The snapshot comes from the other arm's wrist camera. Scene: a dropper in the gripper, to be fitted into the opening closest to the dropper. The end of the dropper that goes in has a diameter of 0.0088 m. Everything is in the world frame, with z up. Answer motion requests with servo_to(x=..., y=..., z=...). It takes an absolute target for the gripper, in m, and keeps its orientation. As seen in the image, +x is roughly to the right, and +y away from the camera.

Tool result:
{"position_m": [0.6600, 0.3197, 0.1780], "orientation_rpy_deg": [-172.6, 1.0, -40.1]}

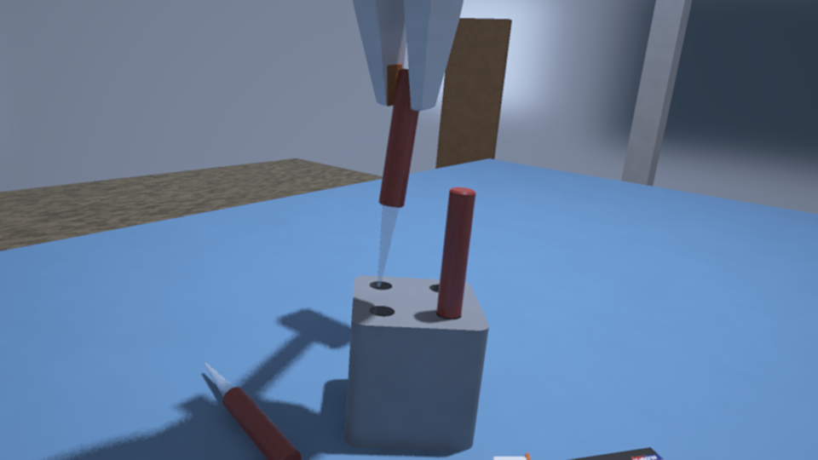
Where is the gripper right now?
[0.6600, 0.3197, 0.1780]
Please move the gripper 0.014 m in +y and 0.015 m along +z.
servo_to(x=0.6600, y=0.3337, z=0.1930)
